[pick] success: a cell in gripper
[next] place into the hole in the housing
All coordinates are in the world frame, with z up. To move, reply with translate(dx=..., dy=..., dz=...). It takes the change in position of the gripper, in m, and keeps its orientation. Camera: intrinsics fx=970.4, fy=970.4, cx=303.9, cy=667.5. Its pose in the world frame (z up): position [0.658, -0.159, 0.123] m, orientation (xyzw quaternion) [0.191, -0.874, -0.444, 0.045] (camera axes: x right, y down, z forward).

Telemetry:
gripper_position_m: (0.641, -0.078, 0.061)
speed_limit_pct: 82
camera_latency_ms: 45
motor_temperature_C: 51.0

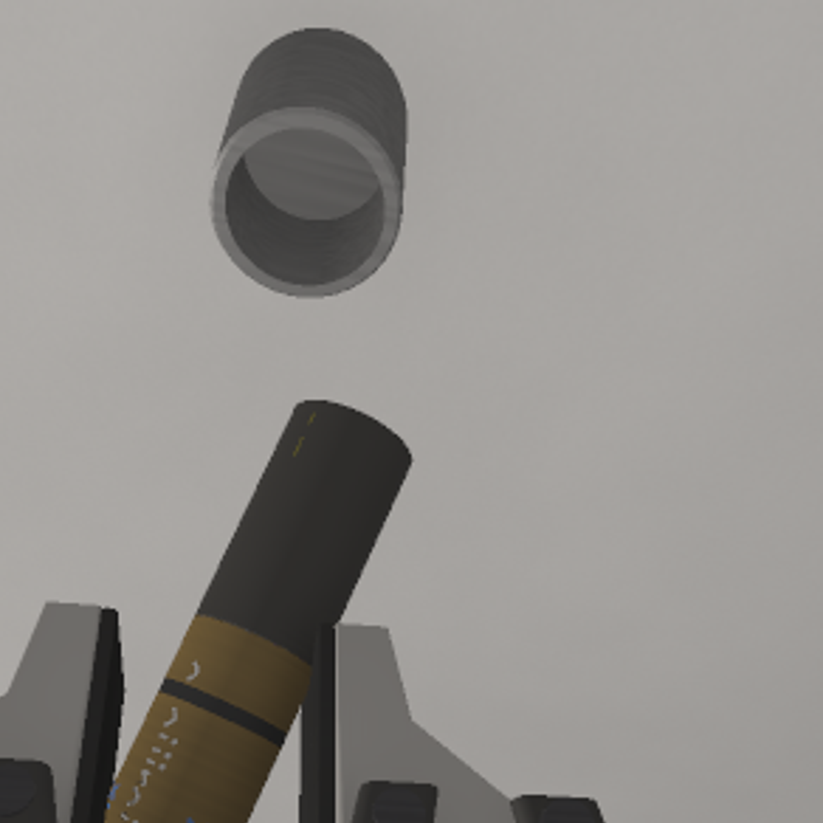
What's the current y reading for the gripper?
-0.078
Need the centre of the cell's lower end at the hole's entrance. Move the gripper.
translate(dx=0.014, dy=-0.018, dz=-0.005)
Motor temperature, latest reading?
51.0 C
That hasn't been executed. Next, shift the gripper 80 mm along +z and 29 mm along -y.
translate(dx=0.000, dy=-0.029, dz=0.080)
